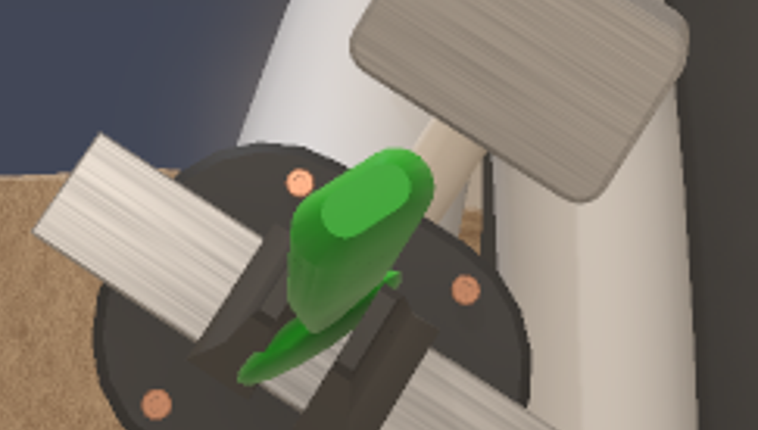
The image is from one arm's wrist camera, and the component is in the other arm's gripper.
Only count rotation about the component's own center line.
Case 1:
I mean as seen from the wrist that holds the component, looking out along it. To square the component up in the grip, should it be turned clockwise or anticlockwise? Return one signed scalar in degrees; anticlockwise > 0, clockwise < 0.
-24.6
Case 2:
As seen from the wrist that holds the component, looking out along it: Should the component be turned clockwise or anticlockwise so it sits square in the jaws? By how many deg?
Clockwise, 24.6°
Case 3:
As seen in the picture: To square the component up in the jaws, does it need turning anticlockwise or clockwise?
Anticlockwise
